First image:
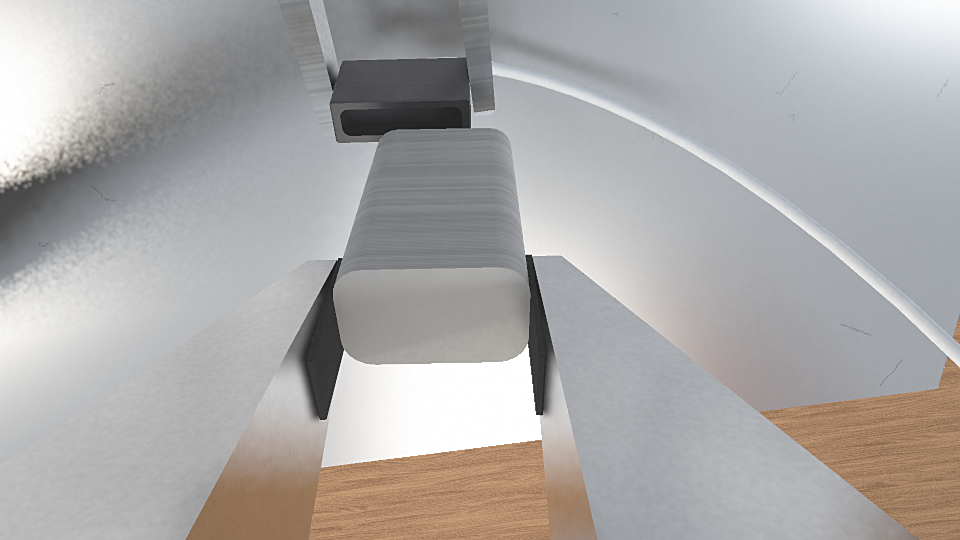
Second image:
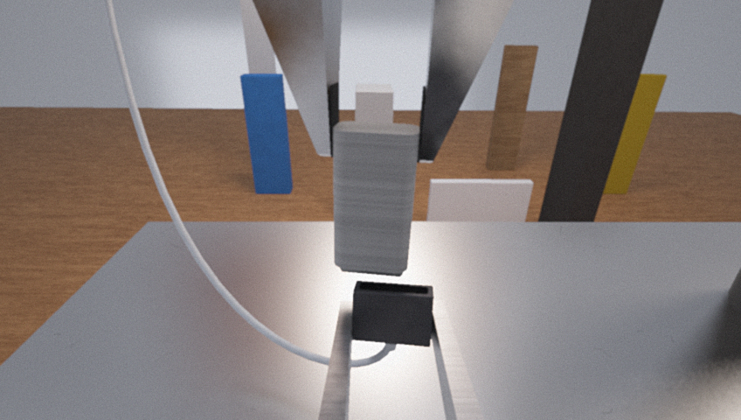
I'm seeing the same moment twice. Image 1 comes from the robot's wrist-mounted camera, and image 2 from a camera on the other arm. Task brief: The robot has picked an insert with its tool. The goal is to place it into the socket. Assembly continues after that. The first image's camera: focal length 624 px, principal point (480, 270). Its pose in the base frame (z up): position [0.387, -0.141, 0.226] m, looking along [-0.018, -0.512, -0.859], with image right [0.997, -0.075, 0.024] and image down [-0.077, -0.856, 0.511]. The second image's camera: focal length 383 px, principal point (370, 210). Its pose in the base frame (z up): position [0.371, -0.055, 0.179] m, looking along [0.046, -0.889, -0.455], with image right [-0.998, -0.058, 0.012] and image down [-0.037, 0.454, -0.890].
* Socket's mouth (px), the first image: (401, 121)
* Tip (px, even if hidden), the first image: (446, 157)
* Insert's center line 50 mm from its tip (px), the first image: (437, 268)
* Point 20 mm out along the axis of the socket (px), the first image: (397, 165)
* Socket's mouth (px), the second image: (393, 288)
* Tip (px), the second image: (371, 271)
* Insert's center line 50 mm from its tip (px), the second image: (375, 164)
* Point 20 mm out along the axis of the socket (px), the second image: (395, 244)
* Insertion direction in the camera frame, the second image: [-0.02, 0.96, 0.27]
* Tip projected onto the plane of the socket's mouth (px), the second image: (371, 277)
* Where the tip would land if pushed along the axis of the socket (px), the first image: (446, 150)
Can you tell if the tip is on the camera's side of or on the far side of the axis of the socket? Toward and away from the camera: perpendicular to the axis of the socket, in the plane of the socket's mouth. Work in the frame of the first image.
Far side
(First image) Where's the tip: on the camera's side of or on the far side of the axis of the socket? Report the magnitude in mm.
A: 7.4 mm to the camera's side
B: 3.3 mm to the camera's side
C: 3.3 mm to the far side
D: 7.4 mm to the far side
D
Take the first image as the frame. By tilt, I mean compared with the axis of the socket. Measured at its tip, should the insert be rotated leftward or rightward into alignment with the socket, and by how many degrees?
Leftward, 2.3°
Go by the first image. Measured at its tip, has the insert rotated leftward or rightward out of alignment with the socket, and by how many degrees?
Rightward, 2.3°
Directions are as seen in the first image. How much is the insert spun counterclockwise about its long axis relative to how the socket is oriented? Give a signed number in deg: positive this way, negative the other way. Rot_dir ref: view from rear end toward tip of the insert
0.2
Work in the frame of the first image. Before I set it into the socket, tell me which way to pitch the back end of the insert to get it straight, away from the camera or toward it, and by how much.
Away from the camera by 7.3°
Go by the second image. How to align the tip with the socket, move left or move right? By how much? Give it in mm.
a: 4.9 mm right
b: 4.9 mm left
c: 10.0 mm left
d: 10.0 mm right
d
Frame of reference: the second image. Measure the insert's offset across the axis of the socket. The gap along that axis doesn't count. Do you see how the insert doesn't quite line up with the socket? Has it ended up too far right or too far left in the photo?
It's ended up too far left.
